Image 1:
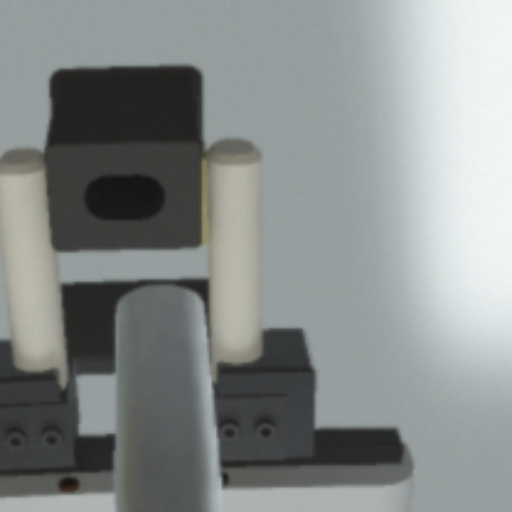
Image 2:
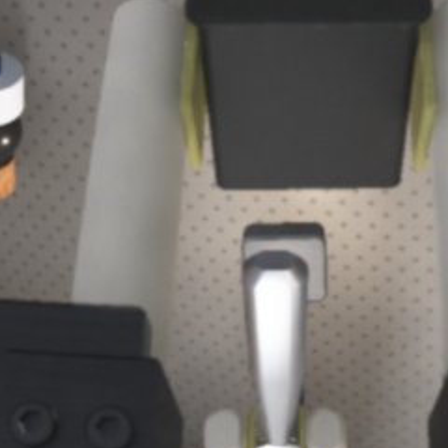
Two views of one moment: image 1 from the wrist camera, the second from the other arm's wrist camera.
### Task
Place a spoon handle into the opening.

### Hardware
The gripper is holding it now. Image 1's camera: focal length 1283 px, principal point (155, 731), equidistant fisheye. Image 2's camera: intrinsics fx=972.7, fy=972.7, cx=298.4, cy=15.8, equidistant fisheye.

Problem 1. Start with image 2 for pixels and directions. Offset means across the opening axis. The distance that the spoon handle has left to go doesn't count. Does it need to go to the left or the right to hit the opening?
right
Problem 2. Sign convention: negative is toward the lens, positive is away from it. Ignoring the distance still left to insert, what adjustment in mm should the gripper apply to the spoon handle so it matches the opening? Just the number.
-3.3
